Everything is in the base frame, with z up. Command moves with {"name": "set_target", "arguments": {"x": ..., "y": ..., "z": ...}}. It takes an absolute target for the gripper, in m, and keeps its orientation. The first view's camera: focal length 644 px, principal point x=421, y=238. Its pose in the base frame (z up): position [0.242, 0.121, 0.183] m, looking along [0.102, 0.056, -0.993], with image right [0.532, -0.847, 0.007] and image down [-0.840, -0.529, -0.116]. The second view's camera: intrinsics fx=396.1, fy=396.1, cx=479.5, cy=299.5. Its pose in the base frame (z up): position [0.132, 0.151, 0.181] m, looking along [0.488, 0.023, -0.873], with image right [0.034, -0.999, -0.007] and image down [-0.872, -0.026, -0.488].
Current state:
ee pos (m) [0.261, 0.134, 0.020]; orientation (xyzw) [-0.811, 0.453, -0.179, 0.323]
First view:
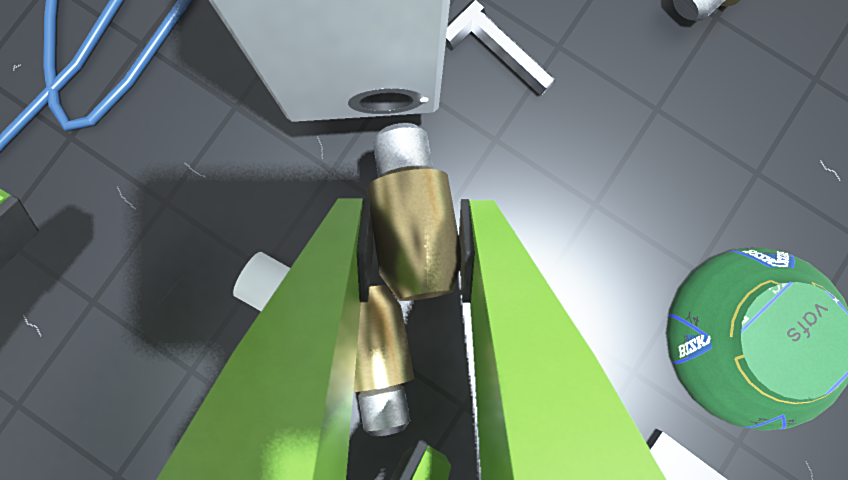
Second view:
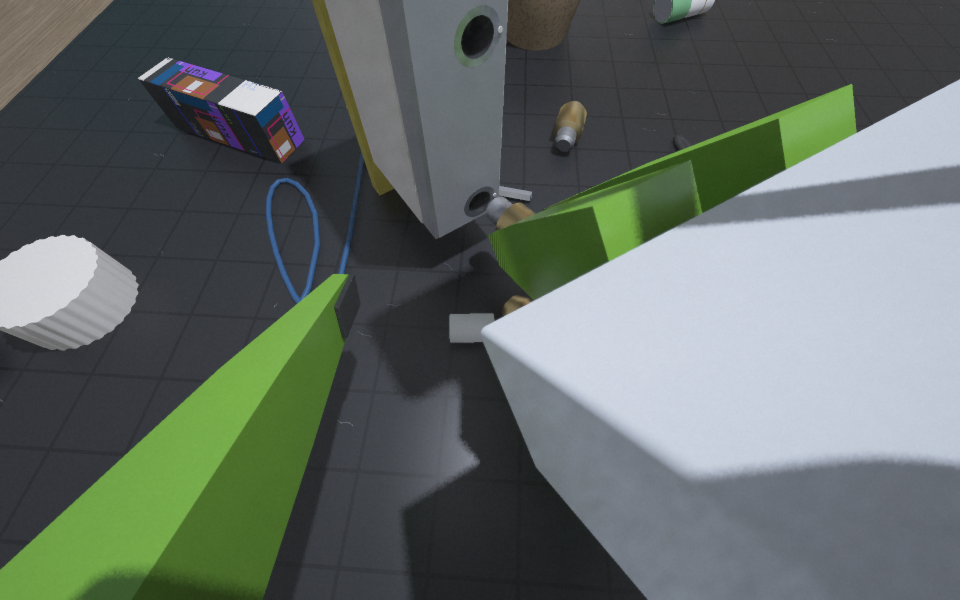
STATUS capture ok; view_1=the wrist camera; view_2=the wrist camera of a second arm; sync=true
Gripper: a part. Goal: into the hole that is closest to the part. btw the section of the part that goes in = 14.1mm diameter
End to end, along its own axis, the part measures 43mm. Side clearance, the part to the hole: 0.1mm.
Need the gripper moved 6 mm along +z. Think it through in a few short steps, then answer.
Now at [0.261, 0.134, 0.020]
Move by [0.000, 0.000, 0.006]
x: 0.261 + 0.000 = 0.261
y: 0.134 + 0.000 = 0.134
z: 0.020 + 0.006 = 0.026
=> {"name": "set_target", "arguments": {"x": 0.261, "y": 0.134, "z": 0.026}}

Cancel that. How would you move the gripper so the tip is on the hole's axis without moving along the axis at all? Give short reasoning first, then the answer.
Now at [0.261, 0.134, 0.020]
Move by [-0.002, 0.002, -0.003]
x: 0.261 - 0.002 = 0.259
y: 0.134 + 0.002 = 0.136
z: 0.020 - 0.003 = 0.017
=> {"name": "set_target", "arguments": {"x": 0.259, "y": 0.136, "z": 0.017}}
